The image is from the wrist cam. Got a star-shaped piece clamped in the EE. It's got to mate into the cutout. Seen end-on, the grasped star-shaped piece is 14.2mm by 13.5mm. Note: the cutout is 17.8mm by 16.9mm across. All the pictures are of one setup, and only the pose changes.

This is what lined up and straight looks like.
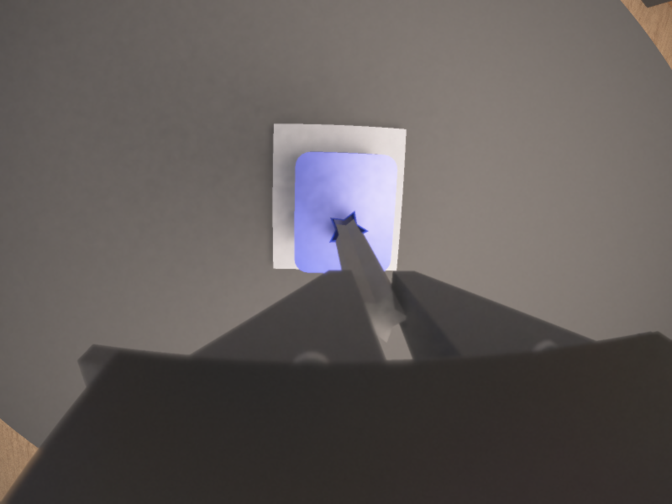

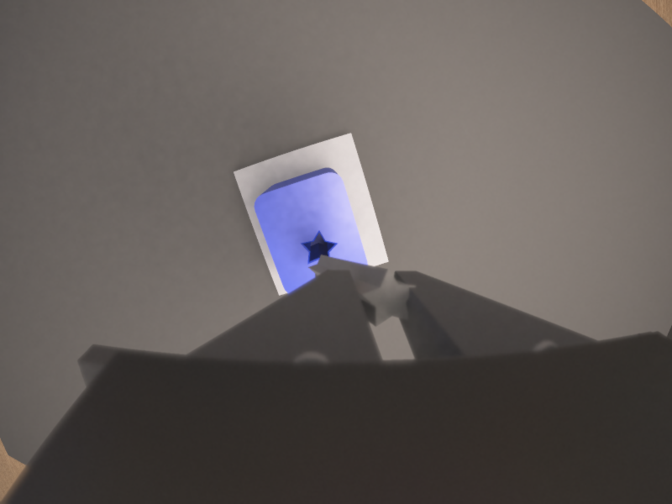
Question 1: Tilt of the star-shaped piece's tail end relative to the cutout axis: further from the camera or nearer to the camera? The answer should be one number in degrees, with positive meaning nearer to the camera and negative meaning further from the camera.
14

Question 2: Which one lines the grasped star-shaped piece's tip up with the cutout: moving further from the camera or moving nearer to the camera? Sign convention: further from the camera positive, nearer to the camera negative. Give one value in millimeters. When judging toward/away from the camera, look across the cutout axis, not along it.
-3.6

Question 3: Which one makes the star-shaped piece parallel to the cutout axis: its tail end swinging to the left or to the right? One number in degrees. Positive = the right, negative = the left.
-10
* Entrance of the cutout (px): [319, 249]
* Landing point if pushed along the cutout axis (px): [321, 255]
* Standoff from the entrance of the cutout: 24.8 mm

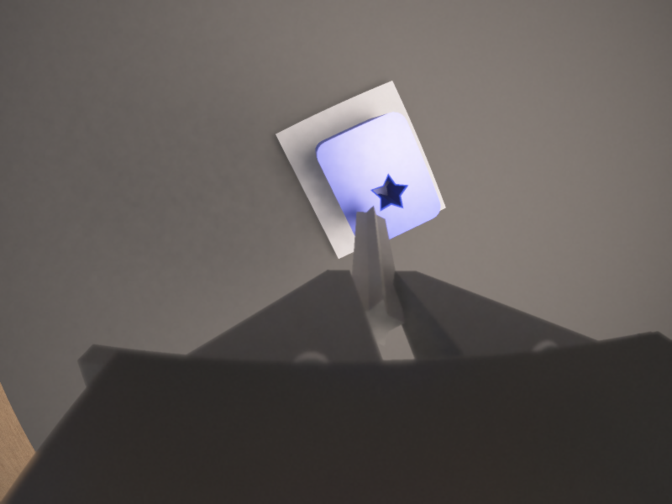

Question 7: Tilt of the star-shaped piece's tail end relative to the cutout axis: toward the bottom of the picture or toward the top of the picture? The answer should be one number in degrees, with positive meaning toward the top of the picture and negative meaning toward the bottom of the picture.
-3

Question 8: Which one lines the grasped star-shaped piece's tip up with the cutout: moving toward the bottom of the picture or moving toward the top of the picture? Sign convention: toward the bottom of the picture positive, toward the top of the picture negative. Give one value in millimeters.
-10.1

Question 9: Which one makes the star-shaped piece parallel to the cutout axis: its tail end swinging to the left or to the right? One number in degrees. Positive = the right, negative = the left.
8
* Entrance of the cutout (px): [390, 193]
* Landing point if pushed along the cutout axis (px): [364, 212]
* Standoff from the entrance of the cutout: 15.4 mm

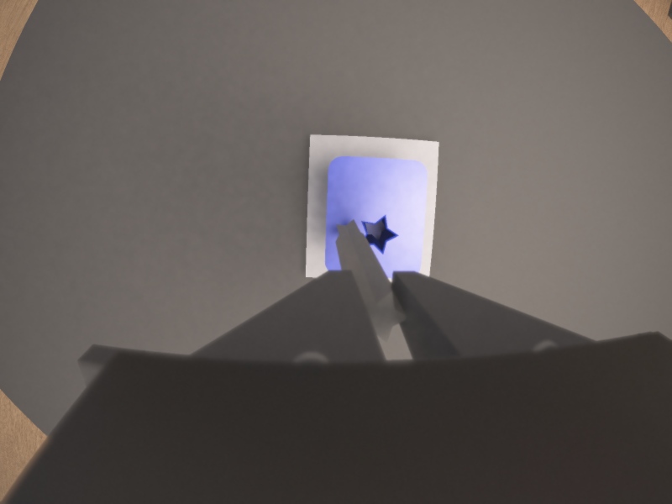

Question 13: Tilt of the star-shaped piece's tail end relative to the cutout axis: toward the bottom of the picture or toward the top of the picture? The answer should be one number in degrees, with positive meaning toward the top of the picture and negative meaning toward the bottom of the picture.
-5

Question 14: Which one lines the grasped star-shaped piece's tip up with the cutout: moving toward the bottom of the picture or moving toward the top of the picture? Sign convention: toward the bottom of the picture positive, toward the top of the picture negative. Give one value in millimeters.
1.5

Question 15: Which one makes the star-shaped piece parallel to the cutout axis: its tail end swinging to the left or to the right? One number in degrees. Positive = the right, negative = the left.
-7
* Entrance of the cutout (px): [377, 234]
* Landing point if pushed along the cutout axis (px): [348, 231]

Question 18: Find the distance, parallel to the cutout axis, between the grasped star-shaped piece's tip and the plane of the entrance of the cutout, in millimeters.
Can't tell exactly from nearly end-on: roughly 2 to 21 mm. A look from the side would help.

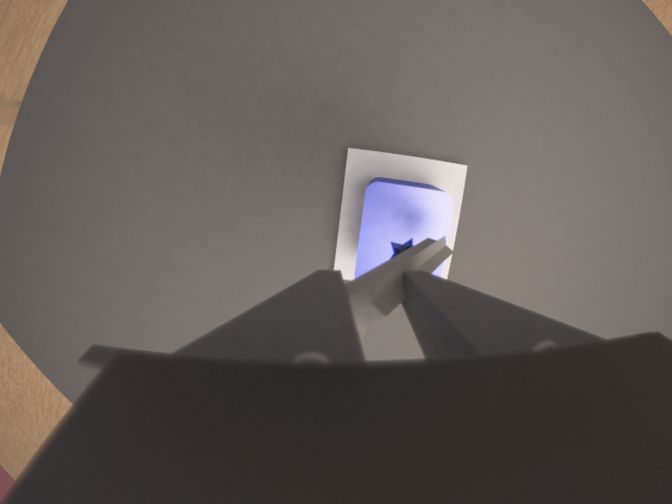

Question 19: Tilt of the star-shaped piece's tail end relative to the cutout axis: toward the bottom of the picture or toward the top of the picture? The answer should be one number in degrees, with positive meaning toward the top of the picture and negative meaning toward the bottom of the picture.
3

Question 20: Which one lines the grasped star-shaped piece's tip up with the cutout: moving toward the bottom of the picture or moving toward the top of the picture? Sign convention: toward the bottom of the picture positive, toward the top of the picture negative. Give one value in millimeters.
11.5

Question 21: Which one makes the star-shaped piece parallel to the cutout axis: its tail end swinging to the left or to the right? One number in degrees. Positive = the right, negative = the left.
22
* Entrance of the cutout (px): [403, 254]
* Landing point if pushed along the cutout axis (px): [430, 235]
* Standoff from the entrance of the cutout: 30.1 mm

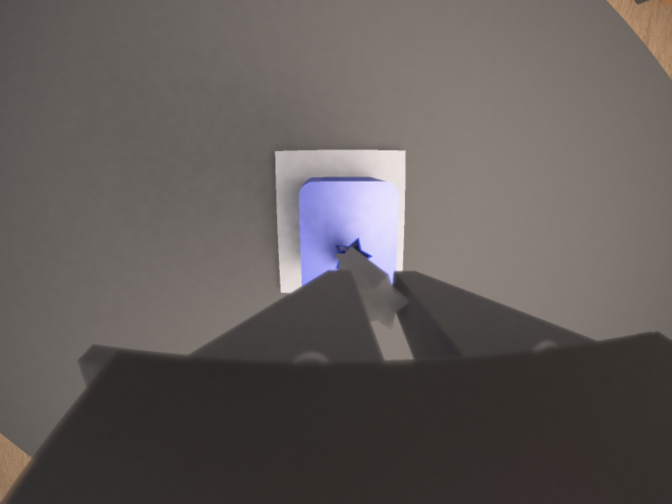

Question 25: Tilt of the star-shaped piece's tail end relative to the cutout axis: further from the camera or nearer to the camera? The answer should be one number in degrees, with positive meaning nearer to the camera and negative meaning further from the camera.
9

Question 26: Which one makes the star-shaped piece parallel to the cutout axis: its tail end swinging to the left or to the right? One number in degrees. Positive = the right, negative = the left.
-3
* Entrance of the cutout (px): [352, 256]
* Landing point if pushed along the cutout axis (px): [346, 257]
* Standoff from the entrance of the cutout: 8.3 mm

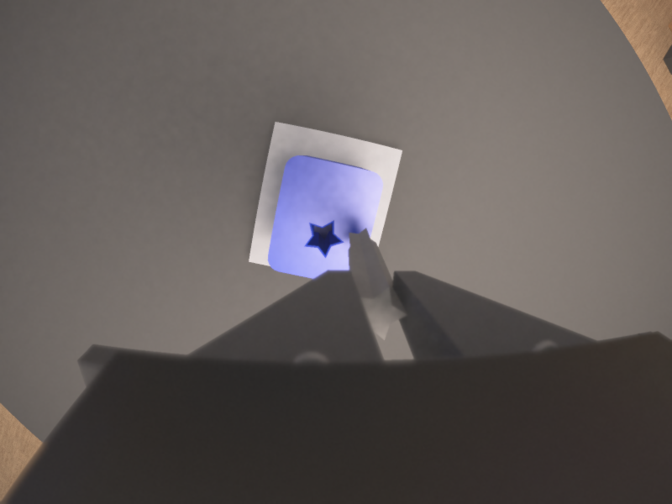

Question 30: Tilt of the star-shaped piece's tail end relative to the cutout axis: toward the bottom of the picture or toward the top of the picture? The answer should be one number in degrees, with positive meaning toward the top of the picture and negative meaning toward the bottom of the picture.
3

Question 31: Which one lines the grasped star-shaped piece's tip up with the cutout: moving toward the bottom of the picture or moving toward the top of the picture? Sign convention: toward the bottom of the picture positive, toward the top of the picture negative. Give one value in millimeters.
0.2

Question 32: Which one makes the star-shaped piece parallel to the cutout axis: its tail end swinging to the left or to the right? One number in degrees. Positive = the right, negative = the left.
4
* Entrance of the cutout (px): [323, 238]
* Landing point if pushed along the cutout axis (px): [358, 237]

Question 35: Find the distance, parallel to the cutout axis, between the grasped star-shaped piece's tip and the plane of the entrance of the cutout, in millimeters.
Can't tell exactly from nearly end-on: roughly 4 to 23 mm. A look from the side would help.

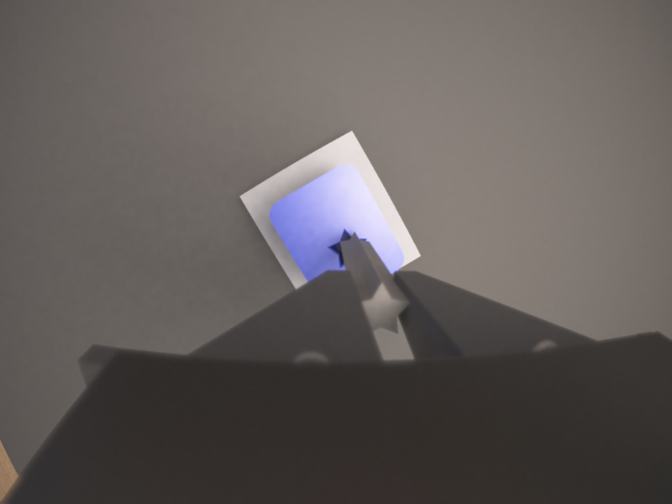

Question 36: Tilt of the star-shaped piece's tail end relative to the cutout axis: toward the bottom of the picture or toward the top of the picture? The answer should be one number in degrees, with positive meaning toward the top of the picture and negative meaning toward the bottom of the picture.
-1

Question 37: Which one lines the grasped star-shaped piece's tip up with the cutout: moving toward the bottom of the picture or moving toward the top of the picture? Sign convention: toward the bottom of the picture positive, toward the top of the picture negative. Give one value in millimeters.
2.3

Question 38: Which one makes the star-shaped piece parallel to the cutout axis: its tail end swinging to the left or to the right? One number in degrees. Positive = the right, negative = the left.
2
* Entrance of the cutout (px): [348, 249]
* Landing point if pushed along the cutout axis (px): [353, 244]

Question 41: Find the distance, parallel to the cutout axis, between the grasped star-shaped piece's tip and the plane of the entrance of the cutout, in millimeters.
Can't tell exactly from nearly end-on: roughly 0 to 19 mm. A look from the side would help.
